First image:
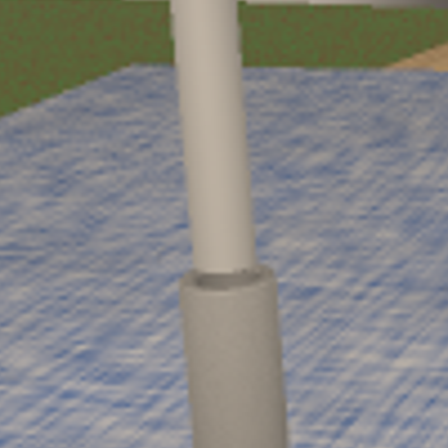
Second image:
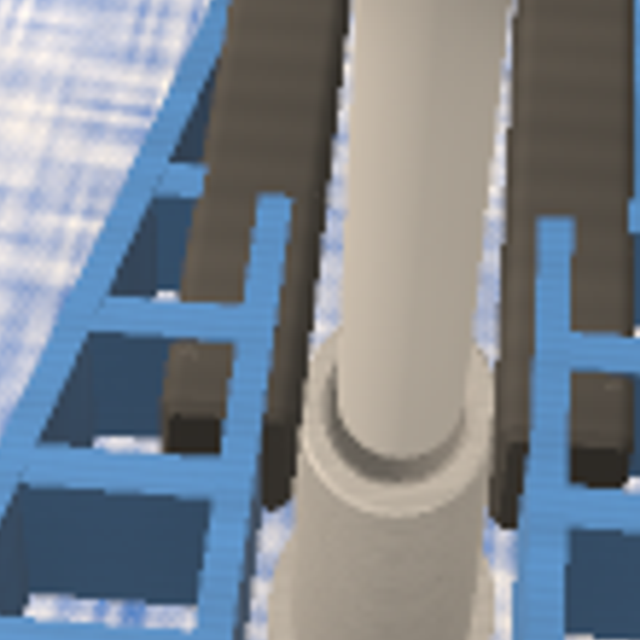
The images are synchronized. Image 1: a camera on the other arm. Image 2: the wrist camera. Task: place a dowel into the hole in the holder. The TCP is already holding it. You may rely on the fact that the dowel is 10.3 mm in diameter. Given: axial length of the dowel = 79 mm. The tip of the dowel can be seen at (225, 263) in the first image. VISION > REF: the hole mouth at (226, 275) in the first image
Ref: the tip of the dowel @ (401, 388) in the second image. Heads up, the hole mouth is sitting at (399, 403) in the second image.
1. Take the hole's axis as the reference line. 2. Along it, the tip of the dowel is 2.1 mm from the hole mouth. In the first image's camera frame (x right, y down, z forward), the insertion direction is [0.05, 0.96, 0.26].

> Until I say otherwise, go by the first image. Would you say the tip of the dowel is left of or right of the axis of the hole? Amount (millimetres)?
0 mm

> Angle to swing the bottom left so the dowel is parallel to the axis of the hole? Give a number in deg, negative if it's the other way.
0
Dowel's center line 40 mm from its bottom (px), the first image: (205, 21)
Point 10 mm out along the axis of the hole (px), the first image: (221, 217)
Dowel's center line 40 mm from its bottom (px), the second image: (425, 95)
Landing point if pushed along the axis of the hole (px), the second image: (400, 402)
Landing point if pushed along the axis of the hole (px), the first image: (226, 275)

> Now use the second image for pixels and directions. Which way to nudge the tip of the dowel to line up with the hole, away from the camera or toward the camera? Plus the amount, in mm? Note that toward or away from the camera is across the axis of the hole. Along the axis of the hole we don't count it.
0 mm
